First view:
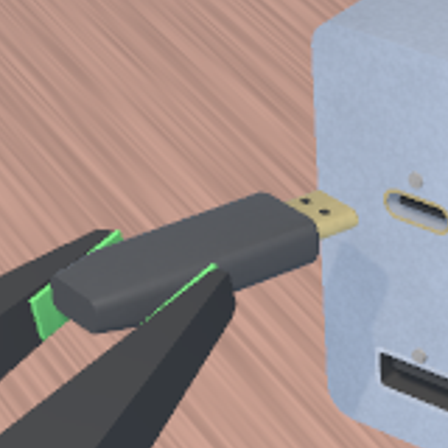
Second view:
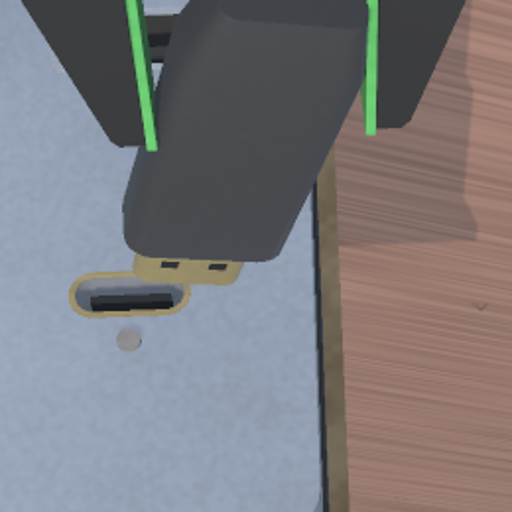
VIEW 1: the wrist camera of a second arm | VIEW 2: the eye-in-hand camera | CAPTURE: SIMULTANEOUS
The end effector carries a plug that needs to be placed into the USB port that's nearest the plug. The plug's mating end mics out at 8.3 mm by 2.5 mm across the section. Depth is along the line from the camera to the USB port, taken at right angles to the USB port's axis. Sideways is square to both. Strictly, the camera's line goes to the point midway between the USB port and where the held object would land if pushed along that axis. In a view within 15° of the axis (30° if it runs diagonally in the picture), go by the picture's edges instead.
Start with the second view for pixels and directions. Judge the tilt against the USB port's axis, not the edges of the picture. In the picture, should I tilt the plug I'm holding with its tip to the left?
No
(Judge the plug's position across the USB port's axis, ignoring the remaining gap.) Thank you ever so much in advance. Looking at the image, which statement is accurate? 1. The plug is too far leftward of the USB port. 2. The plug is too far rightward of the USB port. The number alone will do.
2
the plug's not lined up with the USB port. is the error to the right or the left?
to the right
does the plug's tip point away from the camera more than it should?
yes
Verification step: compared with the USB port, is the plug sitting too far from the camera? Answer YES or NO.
NO
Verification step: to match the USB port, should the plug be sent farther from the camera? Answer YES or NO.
YES
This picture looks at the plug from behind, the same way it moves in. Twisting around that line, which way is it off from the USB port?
Counterclockwise.
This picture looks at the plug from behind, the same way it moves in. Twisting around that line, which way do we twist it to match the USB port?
Clockwise.
